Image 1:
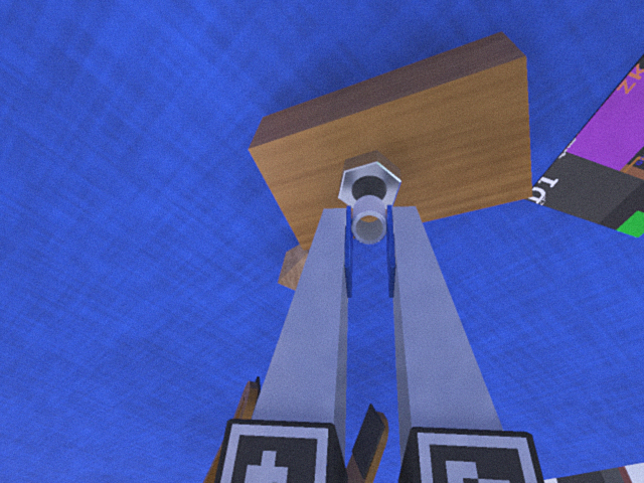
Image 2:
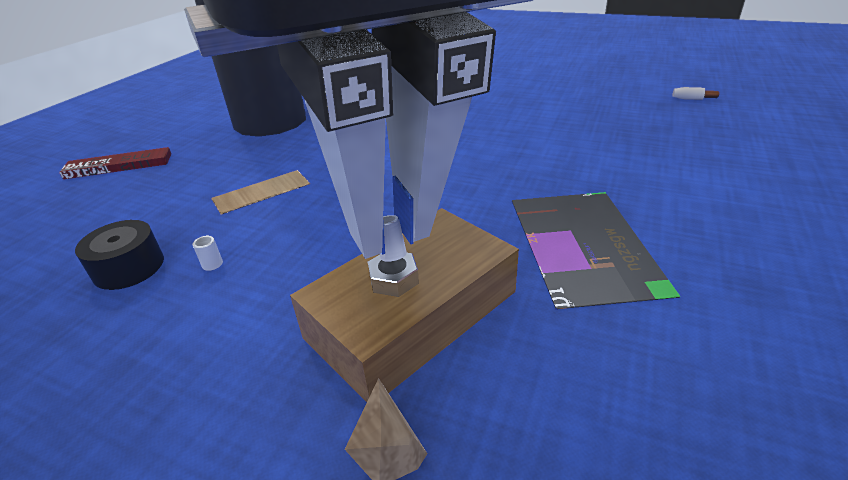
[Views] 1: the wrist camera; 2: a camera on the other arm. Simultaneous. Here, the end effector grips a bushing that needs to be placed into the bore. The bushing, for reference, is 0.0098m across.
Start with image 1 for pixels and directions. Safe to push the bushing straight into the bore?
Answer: Not yet. Swing the bushing's rear end 17° away from the camera, pivoting on its leading end. Move the bushing 2.9 mm toward the camera. Then guide it straight in.
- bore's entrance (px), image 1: x=369, y=190
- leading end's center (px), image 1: x=369, y=210
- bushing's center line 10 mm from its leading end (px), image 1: x=369, y=222
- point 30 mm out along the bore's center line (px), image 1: x=370, y=256
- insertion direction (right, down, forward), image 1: [0.09, -0.67, 0.74]
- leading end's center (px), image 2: x=393, y=255
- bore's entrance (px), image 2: x=392, y=265
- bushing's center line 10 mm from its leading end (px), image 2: x=387, y=230
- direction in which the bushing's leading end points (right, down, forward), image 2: [0.18, 0.92, 0.35]
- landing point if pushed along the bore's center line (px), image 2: x=395, y=269
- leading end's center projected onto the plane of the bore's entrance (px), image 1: x=369, y=198

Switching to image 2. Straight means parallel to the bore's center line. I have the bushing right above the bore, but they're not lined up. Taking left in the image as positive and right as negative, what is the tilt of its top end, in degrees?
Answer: 6°

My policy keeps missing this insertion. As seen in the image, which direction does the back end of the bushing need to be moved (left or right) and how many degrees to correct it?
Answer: Right, 6 degrees
